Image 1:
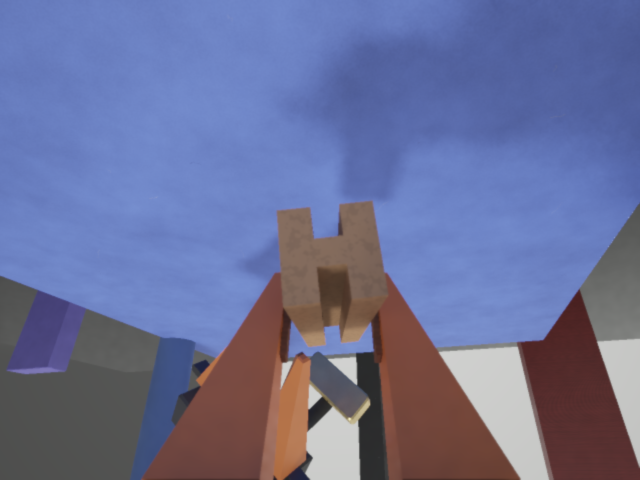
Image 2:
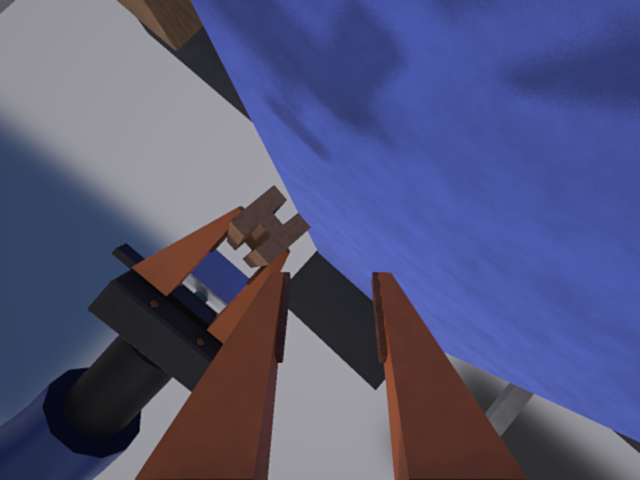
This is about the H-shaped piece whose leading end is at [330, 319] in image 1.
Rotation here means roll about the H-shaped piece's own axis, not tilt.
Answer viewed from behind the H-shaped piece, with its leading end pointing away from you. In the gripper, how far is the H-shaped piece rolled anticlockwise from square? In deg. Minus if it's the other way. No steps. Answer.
6

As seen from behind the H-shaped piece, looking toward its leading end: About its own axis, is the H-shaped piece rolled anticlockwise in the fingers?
Yes

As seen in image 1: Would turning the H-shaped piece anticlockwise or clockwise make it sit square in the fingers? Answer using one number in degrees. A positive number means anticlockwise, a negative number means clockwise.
-6

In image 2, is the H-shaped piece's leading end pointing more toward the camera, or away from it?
Toward
